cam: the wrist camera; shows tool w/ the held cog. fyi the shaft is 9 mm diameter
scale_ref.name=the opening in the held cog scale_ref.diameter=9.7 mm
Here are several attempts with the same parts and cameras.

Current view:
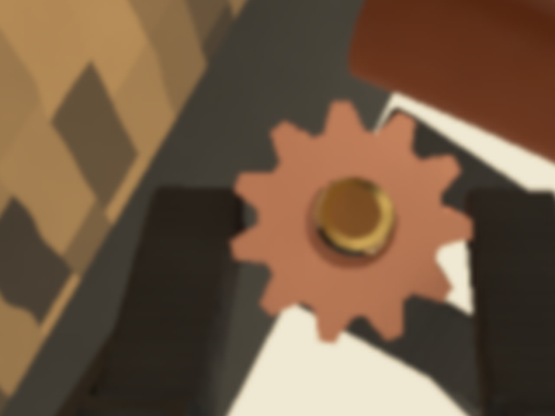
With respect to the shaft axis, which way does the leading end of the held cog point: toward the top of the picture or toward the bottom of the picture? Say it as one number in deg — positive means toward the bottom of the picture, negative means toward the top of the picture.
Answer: 0

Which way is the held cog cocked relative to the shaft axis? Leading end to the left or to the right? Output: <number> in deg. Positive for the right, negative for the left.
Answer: 0

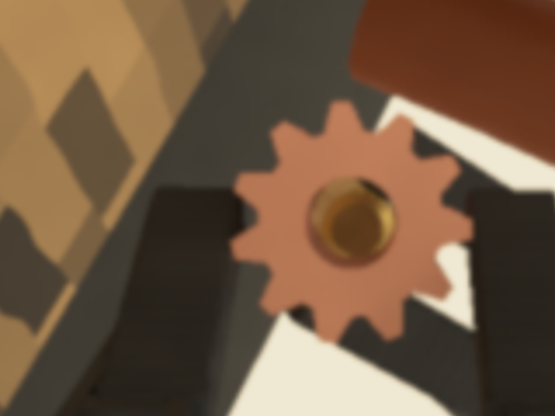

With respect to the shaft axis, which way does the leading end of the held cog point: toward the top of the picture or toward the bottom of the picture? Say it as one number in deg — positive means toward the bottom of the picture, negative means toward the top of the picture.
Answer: 0

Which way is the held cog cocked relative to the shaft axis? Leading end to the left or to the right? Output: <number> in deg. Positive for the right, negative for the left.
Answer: 0

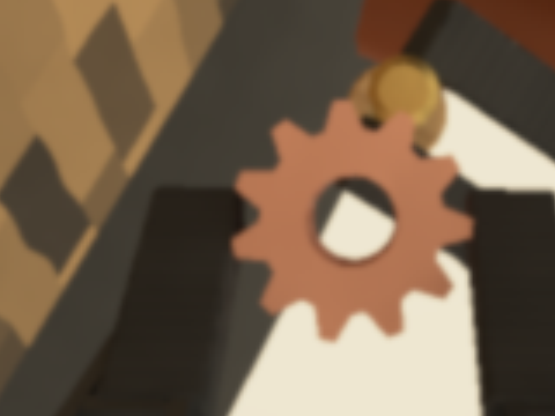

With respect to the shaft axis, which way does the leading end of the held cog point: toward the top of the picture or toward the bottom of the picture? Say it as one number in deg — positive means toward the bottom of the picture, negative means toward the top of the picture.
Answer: 0

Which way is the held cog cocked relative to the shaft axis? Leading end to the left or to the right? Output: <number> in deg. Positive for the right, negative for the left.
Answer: 0

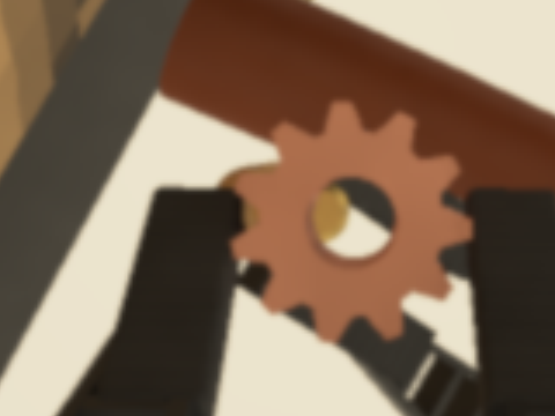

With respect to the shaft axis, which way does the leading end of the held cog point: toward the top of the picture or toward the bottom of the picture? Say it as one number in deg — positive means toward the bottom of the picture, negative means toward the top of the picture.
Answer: -1

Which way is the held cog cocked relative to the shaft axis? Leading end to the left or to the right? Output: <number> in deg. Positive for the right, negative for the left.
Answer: 12

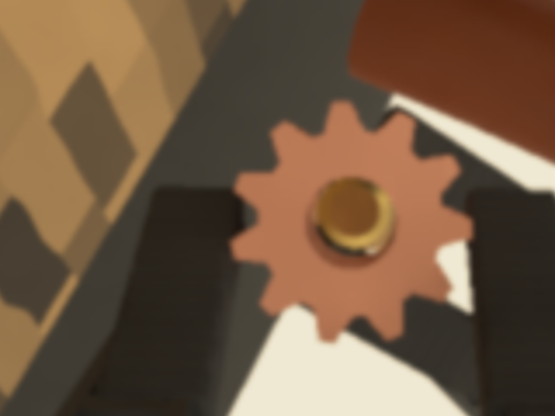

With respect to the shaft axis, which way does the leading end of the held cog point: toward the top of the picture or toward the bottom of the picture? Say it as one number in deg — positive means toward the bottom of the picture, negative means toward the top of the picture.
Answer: 0

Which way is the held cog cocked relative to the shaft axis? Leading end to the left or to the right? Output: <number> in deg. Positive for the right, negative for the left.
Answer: 0

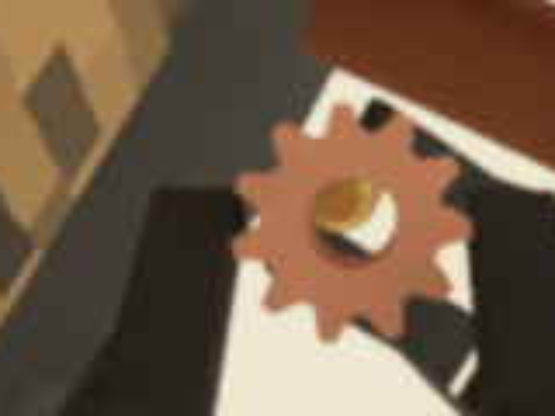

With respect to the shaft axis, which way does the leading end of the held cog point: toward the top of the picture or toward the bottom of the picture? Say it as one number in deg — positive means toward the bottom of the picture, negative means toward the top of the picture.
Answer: 1

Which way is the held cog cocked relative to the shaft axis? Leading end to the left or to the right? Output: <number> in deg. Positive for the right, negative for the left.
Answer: 3

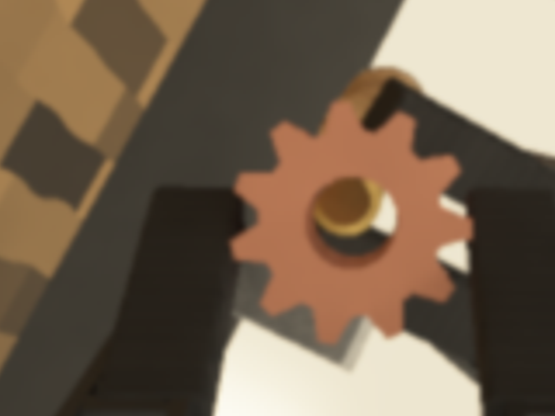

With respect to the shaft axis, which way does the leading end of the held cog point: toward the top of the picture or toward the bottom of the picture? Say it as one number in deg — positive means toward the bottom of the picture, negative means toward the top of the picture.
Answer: 9

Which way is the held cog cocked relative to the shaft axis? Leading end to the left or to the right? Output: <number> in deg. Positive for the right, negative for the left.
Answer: -3

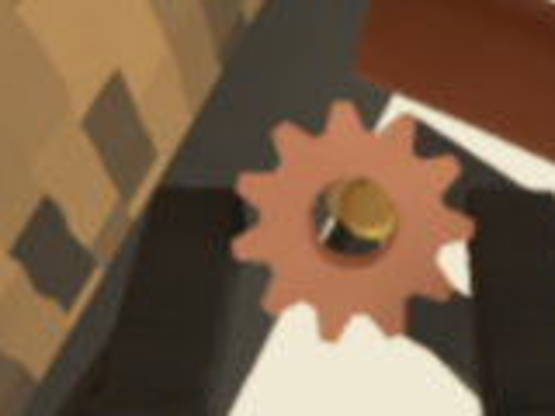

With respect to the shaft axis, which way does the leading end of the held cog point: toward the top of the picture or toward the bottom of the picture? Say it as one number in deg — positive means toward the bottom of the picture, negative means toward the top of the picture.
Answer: 0

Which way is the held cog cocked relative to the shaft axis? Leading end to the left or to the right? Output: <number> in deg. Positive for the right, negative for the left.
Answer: -1
